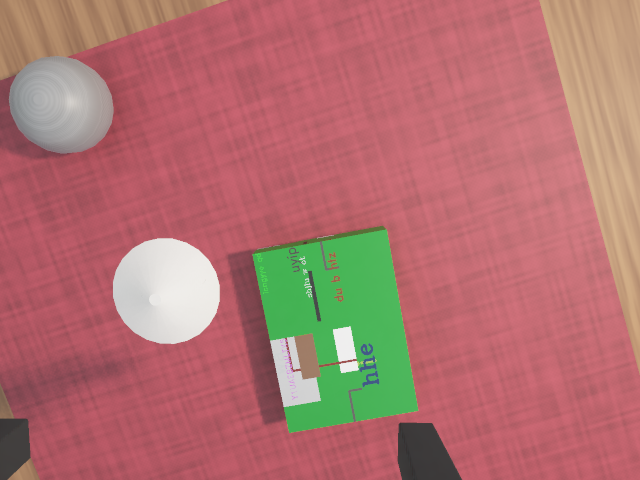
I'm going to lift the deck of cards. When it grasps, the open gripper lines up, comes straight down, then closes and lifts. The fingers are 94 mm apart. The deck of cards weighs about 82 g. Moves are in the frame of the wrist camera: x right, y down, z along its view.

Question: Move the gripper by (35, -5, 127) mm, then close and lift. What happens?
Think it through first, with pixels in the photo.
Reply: Open fingertips: (239, 333) and (431, 335)
Their height above the table: 11 mm
Way in: clear.
The fingers overlap it by 7 mm from their tips.
Width at the pads: 66 mm
Once gripped, the pads press on it about 10° from head-on.
Weight: about 82 g
Center of mass: (336, 328), 3 mm horizontally from the middle of where it's gripped
The pads can hold that.
Answer: It's held firmly, and lifts cleanly.

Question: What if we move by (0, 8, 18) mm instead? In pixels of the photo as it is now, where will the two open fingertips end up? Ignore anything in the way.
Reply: (63, 443) and (388, 446)

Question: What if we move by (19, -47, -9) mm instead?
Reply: (89, 257) and (484, 259)

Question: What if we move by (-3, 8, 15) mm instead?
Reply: (46, 448) and (378, 452)

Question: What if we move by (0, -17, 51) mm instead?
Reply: (107, 335) and (376, 337)

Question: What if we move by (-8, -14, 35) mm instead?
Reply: (63, 356) and (358, 358)

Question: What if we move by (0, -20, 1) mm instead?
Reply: (30, 360) and (397, 364)
